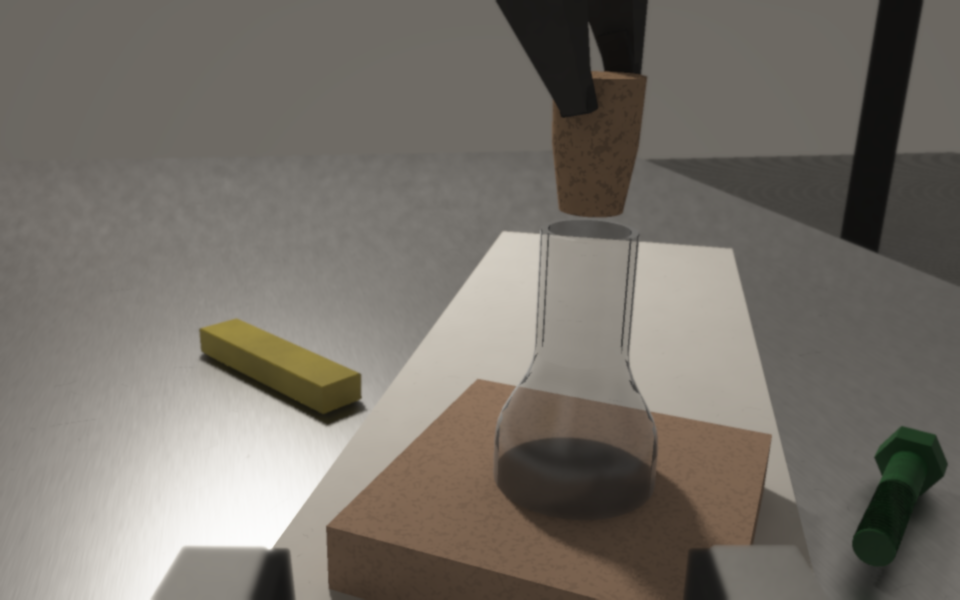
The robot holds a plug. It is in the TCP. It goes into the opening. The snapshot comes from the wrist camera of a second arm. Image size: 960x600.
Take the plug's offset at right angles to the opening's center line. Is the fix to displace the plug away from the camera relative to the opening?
Yes

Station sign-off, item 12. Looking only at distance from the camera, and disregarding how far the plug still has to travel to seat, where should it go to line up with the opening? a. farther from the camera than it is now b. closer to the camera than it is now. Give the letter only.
a

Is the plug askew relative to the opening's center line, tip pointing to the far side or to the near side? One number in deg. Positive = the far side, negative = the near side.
0
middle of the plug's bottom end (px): (590,210)
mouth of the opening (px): (589,229)
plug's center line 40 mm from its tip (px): (598,91)
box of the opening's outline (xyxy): [548, 219, 631, 240]
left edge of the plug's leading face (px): (558,208)
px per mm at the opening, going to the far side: 0.7
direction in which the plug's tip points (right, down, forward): [-0.03, 0.94, 0.33]
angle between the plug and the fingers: 15°
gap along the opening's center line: 9 mm
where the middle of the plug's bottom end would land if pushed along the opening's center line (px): (589,235)
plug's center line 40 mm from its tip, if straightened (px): (598,91)
